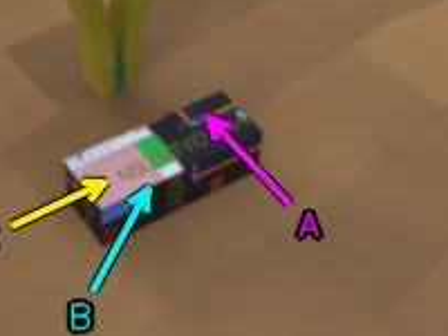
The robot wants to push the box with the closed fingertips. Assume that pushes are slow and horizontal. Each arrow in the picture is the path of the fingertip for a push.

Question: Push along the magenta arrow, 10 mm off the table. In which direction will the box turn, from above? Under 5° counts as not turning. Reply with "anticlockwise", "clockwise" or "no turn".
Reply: anticlockwise
